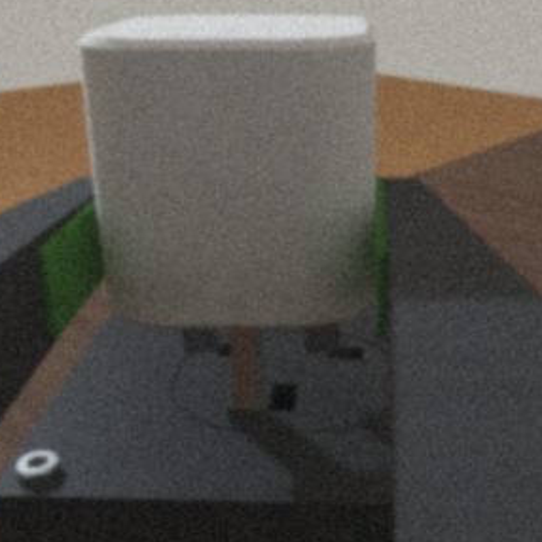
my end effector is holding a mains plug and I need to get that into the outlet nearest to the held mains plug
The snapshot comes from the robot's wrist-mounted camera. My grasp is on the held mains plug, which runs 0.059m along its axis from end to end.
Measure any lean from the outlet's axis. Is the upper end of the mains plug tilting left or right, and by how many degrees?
Left, 2 degrees
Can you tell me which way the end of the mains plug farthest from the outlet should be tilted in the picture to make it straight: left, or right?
Right
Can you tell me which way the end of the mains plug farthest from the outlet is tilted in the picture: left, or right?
Left
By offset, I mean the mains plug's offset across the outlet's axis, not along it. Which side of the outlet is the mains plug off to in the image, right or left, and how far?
Left, 5.7 mm
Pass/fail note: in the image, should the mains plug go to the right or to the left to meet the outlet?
To the right
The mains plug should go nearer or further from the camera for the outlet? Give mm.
Further, 12.2 mm.
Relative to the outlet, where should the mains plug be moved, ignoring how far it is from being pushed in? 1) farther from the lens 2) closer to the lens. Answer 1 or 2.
1
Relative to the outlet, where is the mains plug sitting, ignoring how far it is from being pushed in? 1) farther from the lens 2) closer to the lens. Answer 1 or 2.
2
